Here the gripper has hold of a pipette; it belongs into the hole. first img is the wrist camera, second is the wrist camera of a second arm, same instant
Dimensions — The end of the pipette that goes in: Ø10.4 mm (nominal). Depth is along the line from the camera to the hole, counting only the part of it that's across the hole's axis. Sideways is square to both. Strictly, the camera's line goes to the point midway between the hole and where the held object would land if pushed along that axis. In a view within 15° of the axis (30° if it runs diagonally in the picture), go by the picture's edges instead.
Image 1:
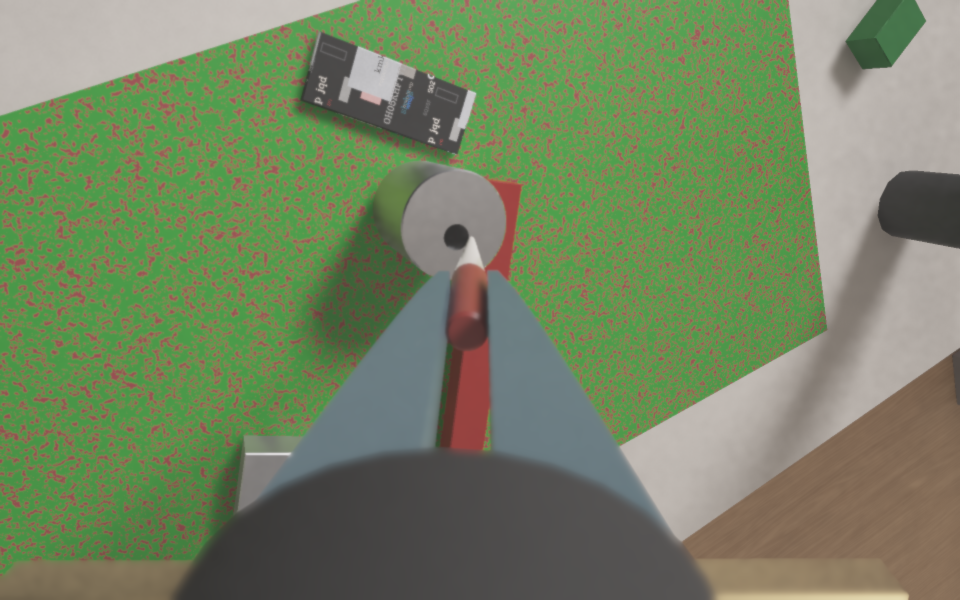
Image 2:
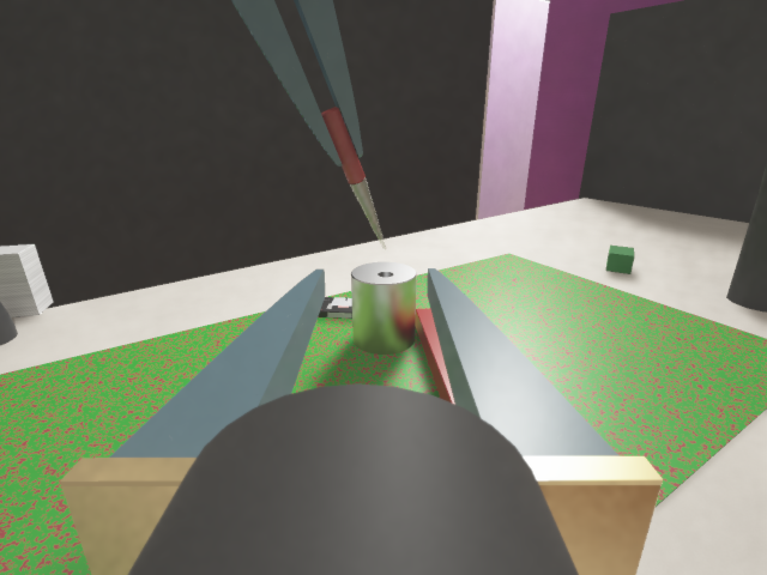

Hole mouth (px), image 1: [456, 237]
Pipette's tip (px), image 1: [471, 239]
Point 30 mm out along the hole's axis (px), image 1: [483, 251]
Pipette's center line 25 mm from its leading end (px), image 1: [470, 257]
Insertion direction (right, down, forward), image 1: [-0.37, -0.26, 0.89]
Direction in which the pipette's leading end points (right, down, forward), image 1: [0.00, -0.34, 0.94]
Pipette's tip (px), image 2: [384, 248]
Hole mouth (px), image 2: [385, 274]
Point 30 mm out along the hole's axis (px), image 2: [385, 231]
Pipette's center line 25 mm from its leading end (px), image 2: [371, 215]
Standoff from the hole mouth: 17 mm
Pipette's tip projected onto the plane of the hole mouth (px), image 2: [384, 273]
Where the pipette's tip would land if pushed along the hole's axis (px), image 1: [456, 231]
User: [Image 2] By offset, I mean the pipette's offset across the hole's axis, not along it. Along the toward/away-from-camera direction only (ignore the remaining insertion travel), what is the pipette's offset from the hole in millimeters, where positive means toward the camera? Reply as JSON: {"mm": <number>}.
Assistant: {"mm": -2}
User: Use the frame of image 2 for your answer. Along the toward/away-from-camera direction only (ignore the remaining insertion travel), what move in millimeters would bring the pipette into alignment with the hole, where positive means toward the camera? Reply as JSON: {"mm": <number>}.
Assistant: {"mm": 2}
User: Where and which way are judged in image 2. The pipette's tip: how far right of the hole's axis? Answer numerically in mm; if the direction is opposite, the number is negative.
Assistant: 0
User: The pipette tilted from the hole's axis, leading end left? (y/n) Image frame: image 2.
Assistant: No
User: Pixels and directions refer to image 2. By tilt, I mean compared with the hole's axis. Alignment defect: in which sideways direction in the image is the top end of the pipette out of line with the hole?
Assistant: Left
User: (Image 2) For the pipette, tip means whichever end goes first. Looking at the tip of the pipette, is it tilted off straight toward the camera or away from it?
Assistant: Away
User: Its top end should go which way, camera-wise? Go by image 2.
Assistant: Away from the camera.
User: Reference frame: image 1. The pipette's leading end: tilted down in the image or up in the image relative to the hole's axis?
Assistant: Up
